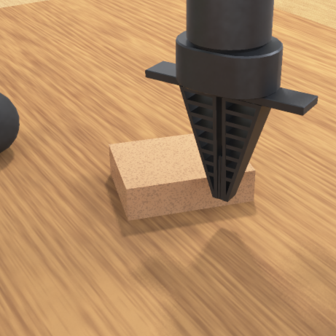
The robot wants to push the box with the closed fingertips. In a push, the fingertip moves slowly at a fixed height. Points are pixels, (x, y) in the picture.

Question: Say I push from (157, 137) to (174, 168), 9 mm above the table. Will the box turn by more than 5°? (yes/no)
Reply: no

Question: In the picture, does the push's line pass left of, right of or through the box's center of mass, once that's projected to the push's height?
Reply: Through it
